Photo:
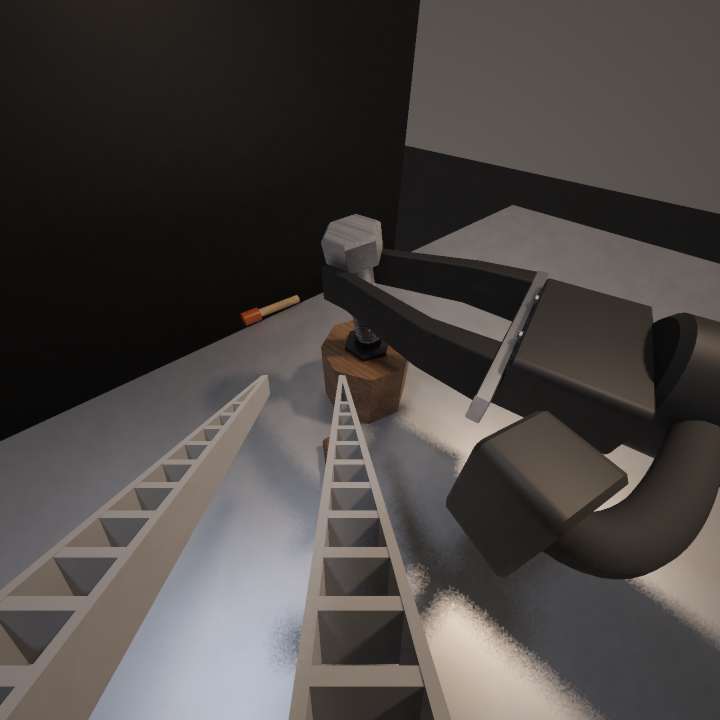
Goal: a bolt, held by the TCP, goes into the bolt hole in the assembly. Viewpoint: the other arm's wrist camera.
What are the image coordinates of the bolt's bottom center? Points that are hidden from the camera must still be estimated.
[368, 334]

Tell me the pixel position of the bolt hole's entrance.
[367, 341]

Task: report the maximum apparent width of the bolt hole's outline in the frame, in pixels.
25 px

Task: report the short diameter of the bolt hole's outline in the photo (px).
16 px

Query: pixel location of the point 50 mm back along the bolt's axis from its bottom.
[360, 285]

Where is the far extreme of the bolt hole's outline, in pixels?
[367, 332]

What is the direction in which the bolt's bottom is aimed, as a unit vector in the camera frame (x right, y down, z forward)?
[0.15, 0.58, 0.80]

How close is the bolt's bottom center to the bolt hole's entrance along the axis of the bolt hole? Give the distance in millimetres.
8.8 mm

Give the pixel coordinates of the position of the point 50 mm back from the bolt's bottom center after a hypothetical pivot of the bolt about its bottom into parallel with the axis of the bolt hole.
[371, 278]

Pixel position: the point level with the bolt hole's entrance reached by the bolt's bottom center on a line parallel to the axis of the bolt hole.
[368, 343]

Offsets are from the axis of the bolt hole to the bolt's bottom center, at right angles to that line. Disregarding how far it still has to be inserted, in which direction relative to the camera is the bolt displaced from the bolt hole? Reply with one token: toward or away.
toward

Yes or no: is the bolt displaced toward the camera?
Yes

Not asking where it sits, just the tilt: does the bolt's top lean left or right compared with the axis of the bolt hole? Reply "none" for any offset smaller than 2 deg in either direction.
left

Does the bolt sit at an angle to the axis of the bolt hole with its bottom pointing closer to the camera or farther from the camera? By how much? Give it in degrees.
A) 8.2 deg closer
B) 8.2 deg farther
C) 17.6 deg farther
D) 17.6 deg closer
B
